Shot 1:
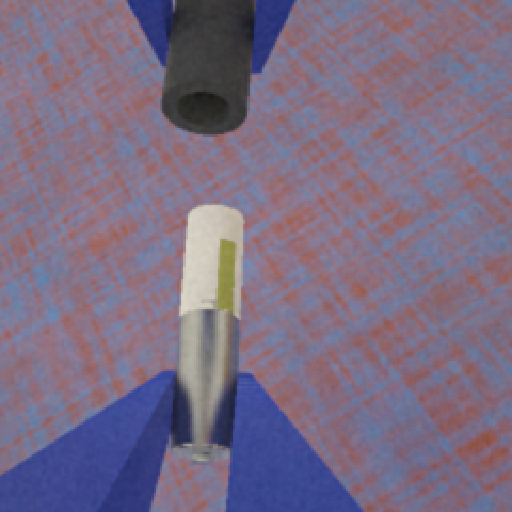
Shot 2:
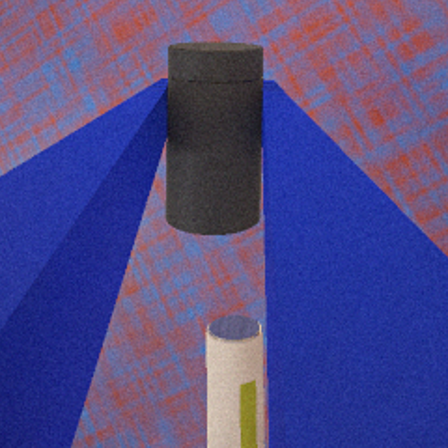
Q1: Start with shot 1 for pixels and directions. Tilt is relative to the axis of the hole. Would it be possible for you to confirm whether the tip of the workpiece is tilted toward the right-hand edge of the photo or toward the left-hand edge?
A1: It is tilted toward the left-hand edge.

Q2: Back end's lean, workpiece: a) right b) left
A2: a

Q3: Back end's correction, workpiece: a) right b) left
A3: b

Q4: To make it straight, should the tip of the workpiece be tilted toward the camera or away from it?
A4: The tip should be tilted 5° toward the camera.

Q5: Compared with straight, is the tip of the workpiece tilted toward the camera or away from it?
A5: The tip is tilted 5° away from the camera.

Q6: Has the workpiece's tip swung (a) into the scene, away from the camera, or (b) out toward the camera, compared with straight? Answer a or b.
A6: a

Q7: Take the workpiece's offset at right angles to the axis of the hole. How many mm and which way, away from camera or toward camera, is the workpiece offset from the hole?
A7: 3.0 mm away from the camera.

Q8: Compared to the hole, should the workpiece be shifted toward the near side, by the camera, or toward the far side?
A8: Toward the near side, 3.0 mm.

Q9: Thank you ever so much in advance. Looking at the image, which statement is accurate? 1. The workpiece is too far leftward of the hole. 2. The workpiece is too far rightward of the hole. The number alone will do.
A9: 2

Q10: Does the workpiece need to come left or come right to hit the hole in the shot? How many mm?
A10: Left, 4.3 mm
